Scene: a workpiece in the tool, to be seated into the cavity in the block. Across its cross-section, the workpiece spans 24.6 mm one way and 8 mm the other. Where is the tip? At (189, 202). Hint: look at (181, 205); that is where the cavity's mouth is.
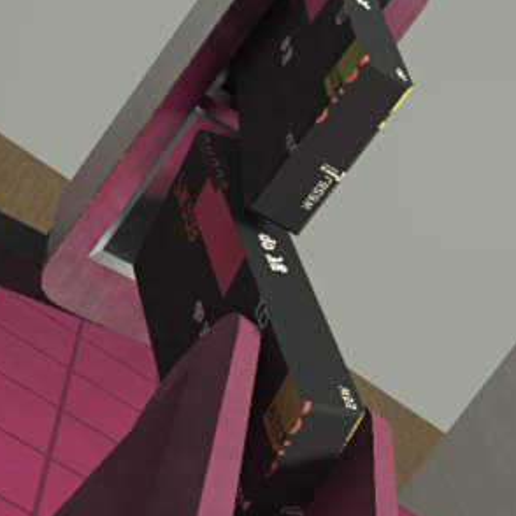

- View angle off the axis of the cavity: 28°

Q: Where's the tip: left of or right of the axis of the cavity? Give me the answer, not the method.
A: Right
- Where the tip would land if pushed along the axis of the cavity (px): (190, 166)

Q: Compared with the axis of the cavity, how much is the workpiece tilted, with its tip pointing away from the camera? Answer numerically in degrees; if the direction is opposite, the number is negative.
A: -6

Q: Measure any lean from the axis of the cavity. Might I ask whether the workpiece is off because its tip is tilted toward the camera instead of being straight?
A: Yes
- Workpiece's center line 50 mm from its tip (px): (269, 444)
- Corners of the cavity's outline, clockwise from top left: (199, 118), (263, 155), (165, 286), (100, 254)
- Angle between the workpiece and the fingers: 22°
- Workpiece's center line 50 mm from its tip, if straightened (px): (185, 419)

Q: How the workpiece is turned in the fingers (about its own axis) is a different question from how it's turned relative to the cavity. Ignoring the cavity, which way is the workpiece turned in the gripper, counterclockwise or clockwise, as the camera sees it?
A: It's turned counterclockwise in the gripper.

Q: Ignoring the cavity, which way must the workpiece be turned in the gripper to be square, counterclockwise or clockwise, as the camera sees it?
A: It must be turned clockwise in the gripper.
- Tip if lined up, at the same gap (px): (180, 243)

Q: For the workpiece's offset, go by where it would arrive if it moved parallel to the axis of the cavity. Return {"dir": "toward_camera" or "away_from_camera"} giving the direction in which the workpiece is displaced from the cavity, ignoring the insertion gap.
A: {"dir": "toward_camera"}

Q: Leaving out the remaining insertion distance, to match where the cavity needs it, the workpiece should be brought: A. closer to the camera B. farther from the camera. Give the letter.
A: B

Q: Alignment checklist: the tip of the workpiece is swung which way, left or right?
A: left

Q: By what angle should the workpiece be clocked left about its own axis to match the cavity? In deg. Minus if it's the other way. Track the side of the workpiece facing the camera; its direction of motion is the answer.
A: -10

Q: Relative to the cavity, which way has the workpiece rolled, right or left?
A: Left
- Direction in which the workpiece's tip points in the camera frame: [-0.37, -0.52, 0.76]
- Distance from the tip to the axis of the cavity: 7 mm
